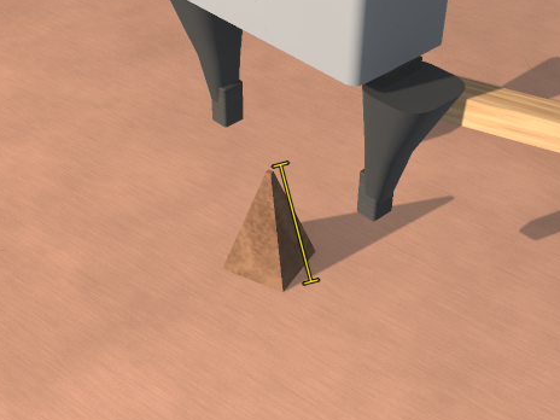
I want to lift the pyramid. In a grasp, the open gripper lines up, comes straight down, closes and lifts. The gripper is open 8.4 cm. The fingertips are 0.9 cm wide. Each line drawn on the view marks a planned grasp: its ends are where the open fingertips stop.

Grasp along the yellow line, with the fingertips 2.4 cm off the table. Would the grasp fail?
Yes
